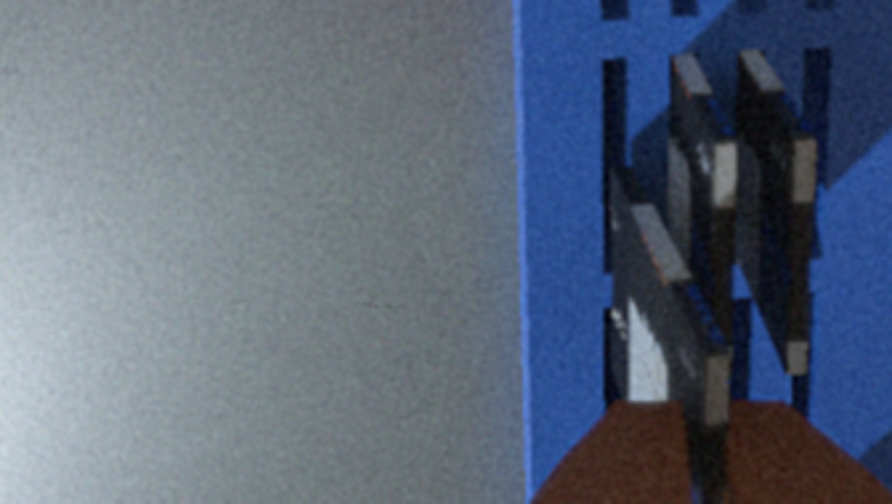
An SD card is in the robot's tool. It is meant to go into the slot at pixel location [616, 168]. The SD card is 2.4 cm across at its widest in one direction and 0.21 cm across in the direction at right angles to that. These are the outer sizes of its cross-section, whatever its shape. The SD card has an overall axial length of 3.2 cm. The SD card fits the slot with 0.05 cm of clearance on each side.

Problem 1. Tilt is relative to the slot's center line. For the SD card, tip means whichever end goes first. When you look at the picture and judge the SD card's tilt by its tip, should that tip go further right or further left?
The tip should go further right.
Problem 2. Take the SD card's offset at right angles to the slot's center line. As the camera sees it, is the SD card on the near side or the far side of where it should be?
the far side
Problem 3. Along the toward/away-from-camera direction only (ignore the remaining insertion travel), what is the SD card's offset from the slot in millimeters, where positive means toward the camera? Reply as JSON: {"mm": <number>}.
{"mm": -11}
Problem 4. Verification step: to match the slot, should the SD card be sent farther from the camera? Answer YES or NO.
NO
